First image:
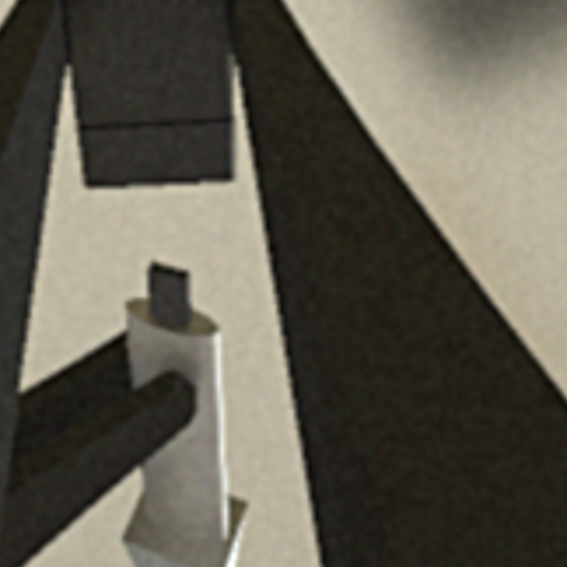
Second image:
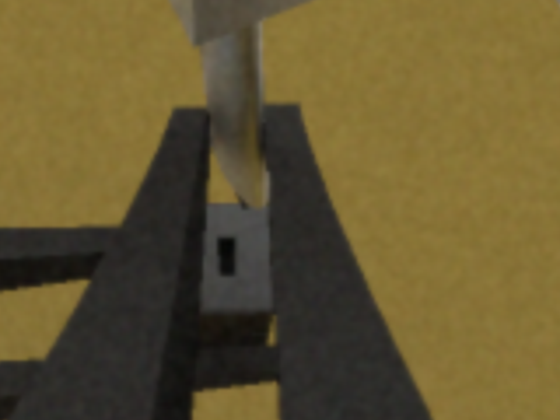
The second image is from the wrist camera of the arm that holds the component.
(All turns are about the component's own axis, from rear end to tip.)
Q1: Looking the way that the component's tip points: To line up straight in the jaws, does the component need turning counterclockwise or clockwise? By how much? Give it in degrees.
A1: 23° clockwise
